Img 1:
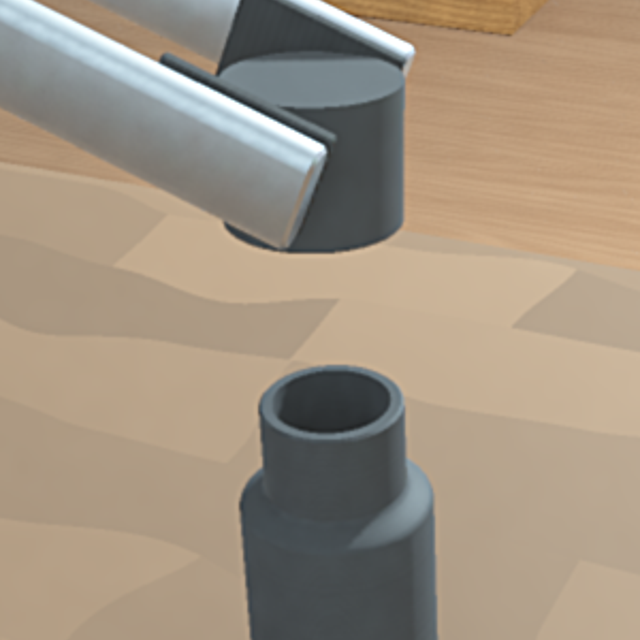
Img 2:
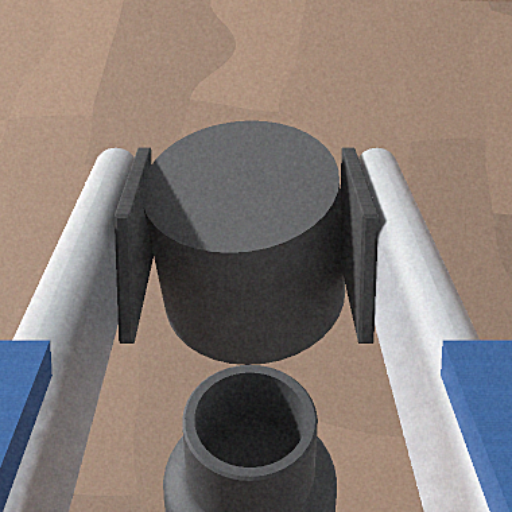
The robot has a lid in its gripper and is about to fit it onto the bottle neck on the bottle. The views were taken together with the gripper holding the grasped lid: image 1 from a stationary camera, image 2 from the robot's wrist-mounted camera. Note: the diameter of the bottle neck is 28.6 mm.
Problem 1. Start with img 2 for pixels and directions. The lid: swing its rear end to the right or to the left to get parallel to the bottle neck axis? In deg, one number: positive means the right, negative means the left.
5
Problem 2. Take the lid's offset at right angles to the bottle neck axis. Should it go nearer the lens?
No
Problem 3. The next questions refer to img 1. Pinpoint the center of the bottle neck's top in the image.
[331, 401]
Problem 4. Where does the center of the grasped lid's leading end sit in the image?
[313, 220]
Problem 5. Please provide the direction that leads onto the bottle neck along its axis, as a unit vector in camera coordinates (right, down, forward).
[0.03, 0.89, 0.46]
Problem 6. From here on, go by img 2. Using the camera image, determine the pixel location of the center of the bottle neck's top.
[250, 417]
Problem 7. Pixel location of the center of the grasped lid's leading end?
[254, 292]
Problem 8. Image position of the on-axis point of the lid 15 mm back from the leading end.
[247, 234]
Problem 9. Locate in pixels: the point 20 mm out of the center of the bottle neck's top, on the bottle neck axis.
[249, 356]
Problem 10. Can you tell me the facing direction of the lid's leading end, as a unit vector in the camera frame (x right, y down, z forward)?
[0.10, 0.80, 0.60]
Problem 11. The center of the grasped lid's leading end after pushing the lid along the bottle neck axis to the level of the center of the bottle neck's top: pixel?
[254, 422]
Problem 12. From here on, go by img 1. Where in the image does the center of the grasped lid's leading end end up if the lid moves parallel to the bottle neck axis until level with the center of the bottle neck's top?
[324, 402]
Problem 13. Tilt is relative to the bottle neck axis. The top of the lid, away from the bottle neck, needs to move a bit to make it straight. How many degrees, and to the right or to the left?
2° to the left
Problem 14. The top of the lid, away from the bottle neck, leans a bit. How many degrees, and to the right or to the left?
2° to the right
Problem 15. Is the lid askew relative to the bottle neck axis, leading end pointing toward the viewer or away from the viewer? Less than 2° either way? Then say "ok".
toward
